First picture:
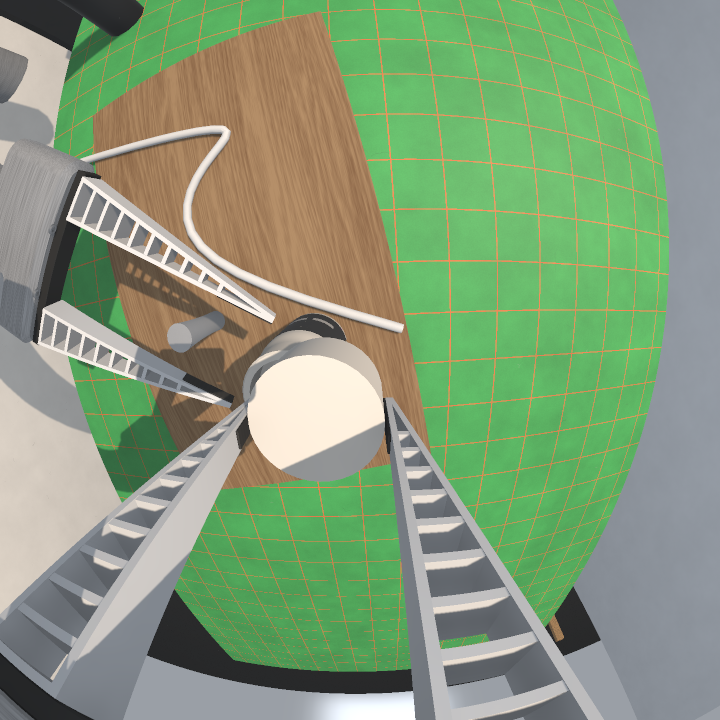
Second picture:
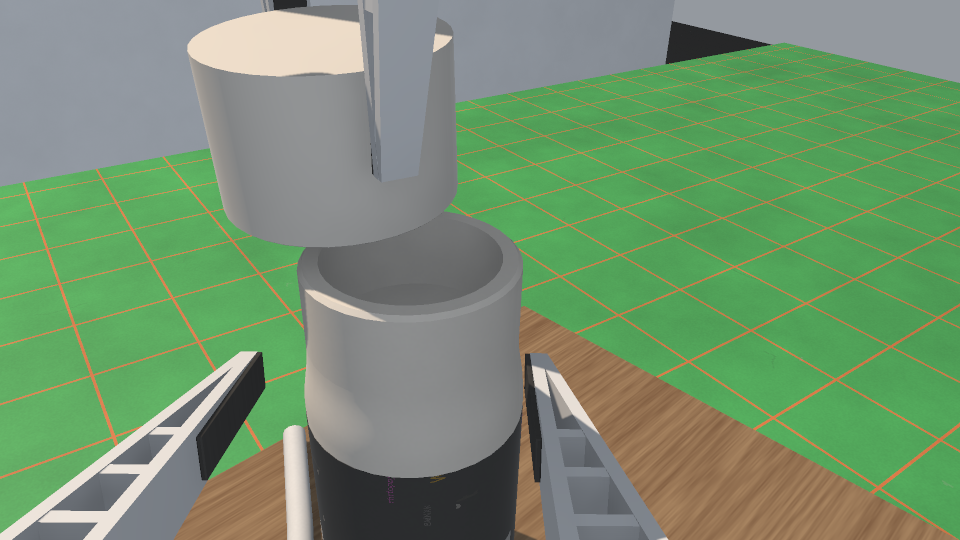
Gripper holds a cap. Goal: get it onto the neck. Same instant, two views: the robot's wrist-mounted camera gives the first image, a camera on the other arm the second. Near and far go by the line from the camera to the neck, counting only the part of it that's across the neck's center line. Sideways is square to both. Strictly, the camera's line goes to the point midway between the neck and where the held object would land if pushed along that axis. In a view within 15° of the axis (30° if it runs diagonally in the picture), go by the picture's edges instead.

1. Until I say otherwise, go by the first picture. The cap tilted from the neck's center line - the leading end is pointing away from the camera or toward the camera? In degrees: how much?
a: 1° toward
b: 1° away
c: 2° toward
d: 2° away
d
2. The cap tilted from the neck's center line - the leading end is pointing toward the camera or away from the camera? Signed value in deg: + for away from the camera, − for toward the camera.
2
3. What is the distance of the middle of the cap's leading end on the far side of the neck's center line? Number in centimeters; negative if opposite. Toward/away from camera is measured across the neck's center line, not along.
-1.3
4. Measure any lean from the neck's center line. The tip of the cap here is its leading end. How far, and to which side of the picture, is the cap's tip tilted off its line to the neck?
3° to the right
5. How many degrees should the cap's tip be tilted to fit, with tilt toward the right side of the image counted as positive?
-3°
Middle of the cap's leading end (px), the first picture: (326, 392)
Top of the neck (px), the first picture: (286, 396)
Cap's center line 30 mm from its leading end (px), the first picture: (314, 422)
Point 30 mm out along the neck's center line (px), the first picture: (270, 428)
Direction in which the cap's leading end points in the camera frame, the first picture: [0.03, -0.25, 0.97]
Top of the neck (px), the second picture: (411, 255)
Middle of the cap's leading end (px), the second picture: (343, 189)
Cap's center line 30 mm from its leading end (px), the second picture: (324, 41)
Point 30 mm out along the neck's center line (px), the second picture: (406, 104)
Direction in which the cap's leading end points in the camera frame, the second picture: [0.01, 0.84, 0.54]
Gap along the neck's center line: 0.8 cm
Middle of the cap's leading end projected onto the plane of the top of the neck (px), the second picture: (345, 223)
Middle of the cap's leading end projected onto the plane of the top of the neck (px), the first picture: (327, 385)
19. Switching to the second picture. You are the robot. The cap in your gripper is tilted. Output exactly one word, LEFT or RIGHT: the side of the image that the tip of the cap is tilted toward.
RIGHT
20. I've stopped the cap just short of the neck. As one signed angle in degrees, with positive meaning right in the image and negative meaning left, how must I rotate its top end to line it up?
2°
